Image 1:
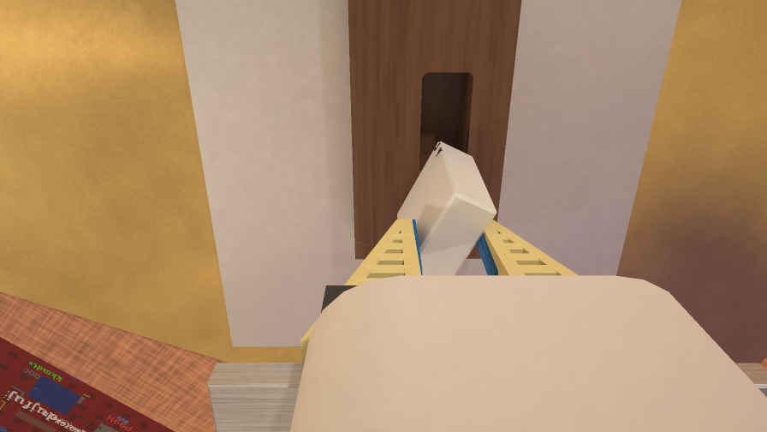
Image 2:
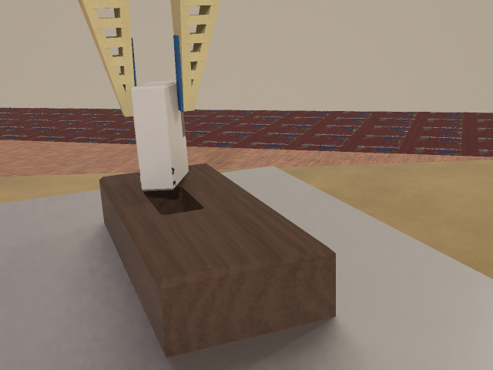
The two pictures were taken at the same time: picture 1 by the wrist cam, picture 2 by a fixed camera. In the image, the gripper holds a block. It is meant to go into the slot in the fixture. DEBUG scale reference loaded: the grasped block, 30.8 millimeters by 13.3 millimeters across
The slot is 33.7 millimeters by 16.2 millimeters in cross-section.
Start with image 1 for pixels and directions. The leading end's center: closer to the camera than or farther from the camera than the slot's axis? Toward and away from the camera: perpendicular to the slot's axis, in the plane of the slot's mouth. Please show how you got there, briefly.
Image 1: leading end at (433, 186), slot at (445, 124)
Image 2: leading end at (166, 181), slot at (172, 199)
Let g be the gap along the axis, d the offset away from image 1's camera, and s the offset to the right in image 1
s ≈ -9.6 mm
In image 1 it looks 17.7 mm out along the axis: 0.3 g + 0.95 d + 0.09 s = 17.7
In image 2 it looks 7.7 mm out along the axis: 0.96 g + 0.25 d - 0.15 s = 7.7
Solving: g = 1.6 mm, d = 19.0 mm
Answer: farther

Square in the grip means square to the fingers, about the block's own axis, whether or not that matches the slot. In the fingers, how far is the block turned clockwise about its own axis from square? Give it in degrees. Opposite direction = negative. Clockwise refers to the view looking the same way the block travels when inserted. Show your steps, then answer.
Across its leading end, its midline runs from (418, 179) to (448, 192)
Square in the fingers, that would run from (416, 186) to (450, 186)
So it's rolled about 26° clockwise
Answer: 26

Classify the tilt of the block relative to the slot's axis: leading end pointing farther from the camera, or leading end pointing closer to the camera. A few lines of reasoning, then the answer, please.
If it were straight, the block would be seen about 23° from end-on
It's seen about 26° from end-on
Its back end leans 26 - 23 = 3° farther from the camera, so its leading end points closer to the camera
Answer: closer

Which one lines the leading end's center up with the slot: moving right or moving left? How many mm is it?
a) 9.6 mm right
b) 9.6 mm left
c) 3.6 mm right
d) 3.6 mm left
a

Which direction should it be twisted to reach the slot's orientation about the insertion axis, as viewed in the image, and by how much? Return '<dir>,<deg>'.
counterclockwise,26
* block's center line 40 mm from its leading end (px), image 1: (447, 247)
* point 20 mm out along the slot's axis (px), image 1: (452, 143)
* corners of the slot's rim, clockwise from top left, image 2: (142, 191), (181, 186), (205, 208), (161, 215)
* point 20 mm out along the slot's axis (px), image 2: (167, 148)
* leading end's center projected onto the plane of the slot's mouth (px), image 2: (166, 185)
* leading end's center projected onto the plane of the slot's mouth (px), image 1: (433, 184)

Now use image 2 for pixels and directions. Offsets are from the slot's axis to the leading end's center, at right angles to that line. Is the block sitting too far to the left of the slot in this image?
Yes

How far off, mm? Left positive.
1.6 mm
